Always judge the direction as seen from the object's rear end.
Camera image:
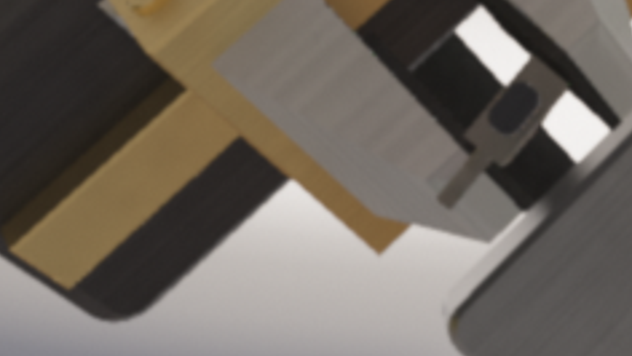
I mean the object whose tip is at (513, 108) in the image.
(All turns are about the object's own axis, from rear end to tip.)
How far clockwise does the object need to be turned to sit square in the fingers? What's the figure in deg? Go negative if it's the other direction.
-7
